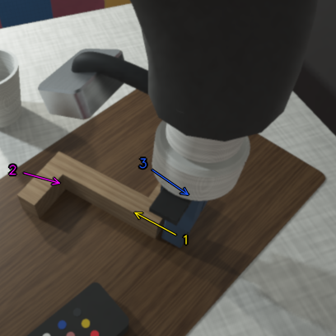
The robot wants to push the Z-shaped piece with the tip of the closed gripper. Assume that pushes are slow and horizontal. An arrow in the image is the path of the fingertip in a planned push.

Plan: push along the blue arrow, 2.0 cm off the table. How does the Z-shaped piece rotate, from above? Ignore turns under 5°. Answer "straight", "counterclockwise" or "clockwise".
clockwise
